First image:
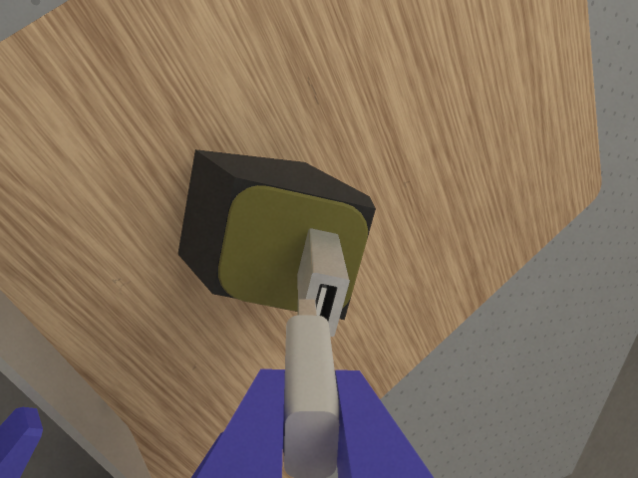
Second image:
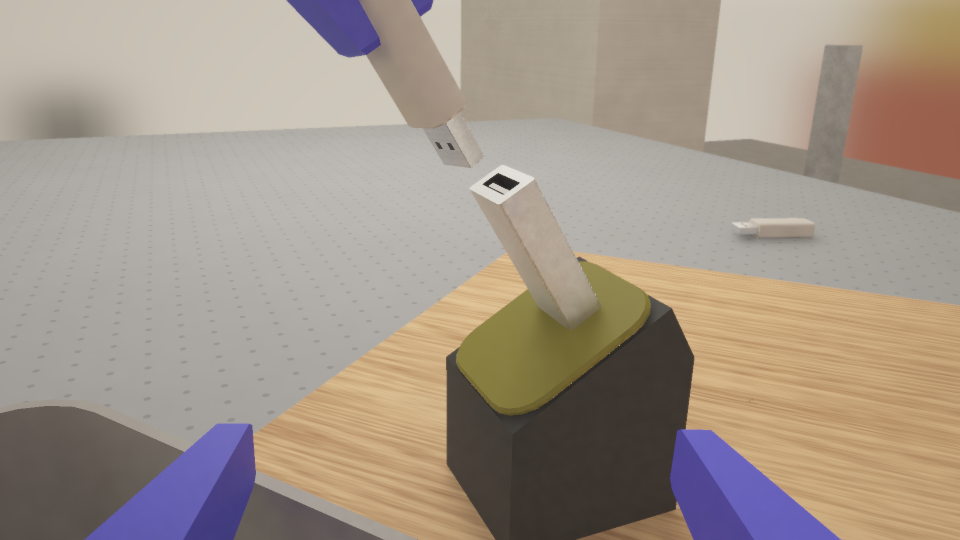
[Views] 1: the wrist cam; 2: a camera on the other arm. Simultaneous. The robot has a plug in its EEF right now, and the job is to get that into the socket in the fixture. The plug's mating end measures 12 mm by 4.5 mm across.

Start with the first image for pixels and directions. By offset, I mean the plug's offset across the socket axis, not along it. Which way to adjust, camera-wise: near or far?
Far.
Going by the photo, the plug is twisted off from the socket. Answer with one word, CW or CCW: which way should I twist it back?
CW
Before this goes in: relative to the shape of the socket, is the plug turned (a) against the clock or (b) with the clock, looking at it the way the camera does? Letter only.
a
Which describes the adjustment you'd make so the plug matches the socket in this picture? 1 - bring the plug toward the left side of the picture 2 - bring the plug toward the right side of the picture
2
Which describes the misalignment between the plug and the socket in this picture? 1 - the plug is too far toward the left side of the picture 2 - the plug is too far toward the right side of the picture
1
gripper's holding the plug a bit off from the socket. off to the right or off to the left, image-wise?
to the left
